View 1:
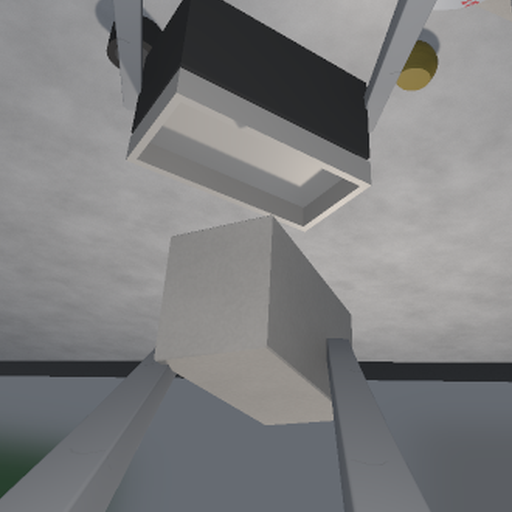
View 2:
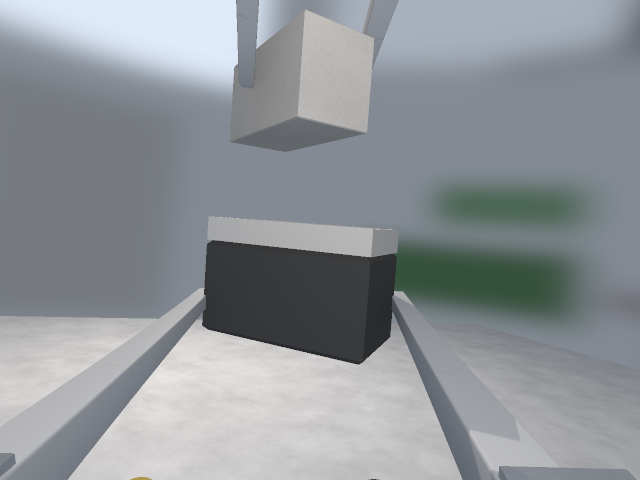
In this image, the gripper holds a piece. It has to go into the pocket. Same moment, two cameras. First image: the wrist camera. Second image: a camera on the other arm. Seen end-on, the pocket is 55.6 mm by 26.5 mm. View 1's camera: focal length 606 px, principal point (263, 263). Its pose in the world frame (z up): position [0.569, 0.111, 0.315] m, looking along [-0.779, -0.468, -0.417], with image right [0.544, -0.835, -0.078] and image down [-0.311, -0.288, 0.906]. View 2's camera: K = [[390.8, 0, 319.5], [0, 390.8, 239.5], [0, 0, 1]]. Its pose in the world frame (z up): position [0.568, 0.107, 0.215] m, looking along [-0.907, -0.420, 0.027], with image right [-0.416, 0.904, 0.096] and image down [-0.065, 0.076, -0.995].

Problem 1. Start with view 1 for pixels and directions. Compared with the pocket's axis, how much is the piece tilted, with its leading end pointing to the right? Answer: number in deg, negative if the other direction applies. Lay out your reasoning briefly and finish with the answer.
Leading end at (270, 278)
20 mm back along its center line: (267, 352)
If it were straight, that would be at (267, 352)
The difference has a component of 0.0 px to the left
At about 4.17 px/mm, that's 0.0 / 4.17 = 0.0 mm
Its back end leans asin(0.0 / 20) = 0° that way
=> 0
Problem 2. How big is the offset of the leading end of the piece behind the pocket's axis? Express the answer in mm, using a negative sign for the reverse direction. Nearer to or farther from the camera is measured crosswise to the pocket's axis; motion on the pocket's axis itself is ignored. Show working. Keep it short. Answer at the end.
View 1: leading end at (270, 278), pocket at (250, 172)
View 2: leading end at (290, 138), pocket at (304, 223)
Let g be the gap along the axis, d the offset away from view 1's camera, and s the offset to the right in view 1
s ≈ 7.0 mm
In view 1 it looks 26.3 mm out along the axis: 0.8 g + 0.6 d - 0.02 s = 26.3
In view 2 it looks 30.0 mm out along the axis: 1.0 g + 0.01 d = 30.0
Solving: g = 30.0 mm, d = 4.1 mm
=> 4.1
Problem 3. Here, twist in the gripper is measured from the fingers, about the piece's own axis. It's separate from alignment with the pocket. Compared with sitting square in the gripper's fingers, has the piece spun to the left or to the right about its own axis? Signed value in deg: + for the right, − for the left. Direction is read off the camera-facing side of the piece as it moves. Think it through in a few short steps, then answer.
Across its leading end, its midline runs from (226, 286) to (317, 270)
Square in the fingers, that would run from (221, 277) to (320, 279)
So it's rolled about 22° to the left
=> -22
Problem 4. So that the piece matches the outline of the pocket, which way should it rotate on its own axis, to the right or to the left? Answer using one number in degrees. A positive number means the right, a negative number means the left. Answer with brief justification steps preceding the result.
Across its leading end, its midline runs from (226, 286) to (317, 270)
Matched to the pocket, that would run from (244, 295) to (300, 259)
So it's rolled about 32° to the right
=> -32
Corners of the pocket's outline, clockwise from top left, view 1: (180, 102), (360, 186), (303, 226), (136, 159)
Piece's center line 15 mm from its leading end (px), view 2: (293, 96)
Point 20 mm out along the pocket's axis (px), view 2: (308, 166)
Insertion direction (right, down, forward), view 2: [-0.07, 1.00, 0.05]
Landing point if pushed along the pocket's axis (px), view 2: (284, 221)
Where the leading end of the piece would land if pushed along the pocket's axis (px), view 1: (275, 183)
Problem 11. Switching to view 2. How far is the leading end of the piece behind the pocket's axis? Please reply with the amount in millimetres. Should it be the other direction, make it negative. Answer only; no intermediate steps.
3.9
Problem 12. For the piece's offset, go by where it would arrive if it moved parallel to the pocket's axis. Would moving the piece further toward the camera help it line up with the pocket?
Yes
